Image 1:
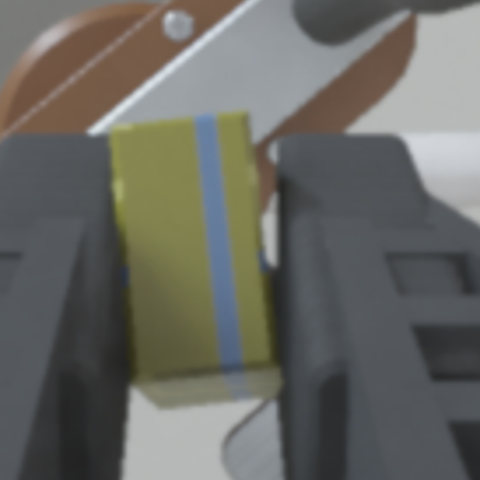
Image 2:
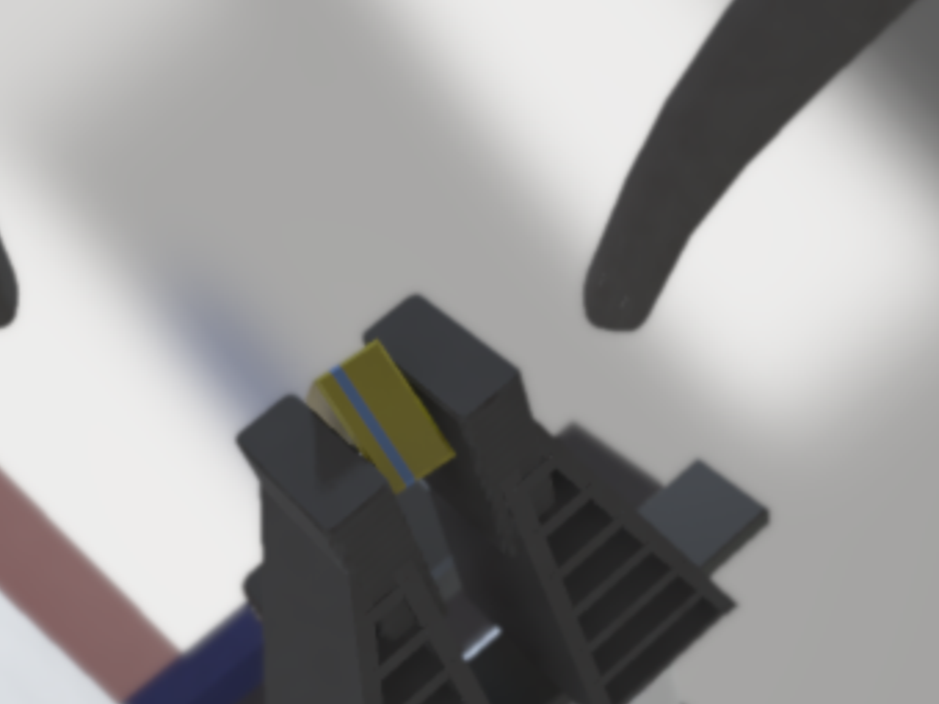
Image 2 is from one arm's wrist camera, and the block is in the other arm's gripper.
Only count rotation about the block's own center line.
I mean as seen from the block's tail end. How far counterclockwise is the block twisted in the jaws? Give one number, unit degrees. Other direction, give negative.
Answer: 6
